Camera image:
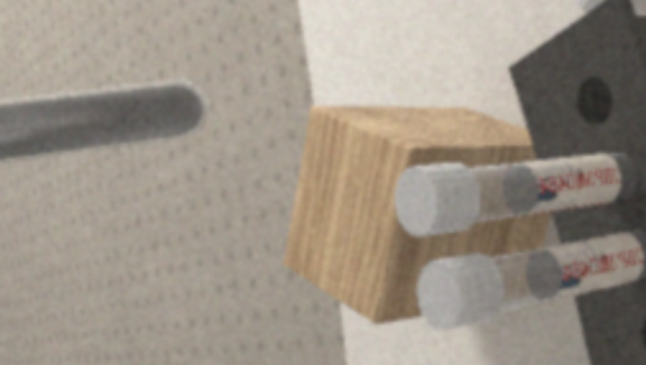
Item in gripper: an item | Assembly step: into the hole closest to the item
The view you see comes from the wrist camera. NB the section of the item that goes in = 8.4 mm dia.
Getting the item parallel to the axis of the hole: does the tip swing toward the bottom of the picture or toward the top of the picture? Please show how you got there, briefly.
Tip at (205, 106)
20 mm back along its center line: (69, 123)
If it were straight, that would be at (70, 113)
The difference has a component of 10.6 px toward the bottom of the picture
At about 7.47 px/mm, that's 10.6 / 7.47 = 1.4 mm
Its back end leans asin(1.4 / 20) = 4° that way, so its tip points toward the top of the picture
Answer: Down
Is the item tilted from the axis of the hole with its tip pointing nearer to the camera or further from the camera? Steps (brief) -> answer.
If it were straight, the item would be seen about 64° from end-on
It's seen about 67° from end-on
Its back end leans 67 - 64 = 3° further from the camera, so its tip points nearer to the camera
Answer: Nearer
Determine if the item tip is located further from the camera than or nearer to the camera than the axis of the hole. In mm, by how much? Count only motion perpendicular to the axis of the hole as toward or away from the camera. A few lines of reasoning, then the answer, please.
Tip at (205, 106), hole at (594, 101)
Gap along the axis ≈ 77.8 mm
Pushed straight in, it lands at (581, 90)
Its miss has a component of 12.6 px further from the camera
Scale that way ≈ 3.95 px/mm
Offset = 12.6 / 3.95 = 3.2 mm
Answer: Further, 3.2 mm
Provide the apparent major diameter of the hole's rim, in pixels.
49 px
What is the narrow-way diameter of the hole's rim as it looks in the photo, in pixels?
35 px
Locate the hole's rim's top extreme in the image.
(593, 76)
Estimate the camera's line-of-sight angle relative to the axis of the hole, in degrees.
41 degrees
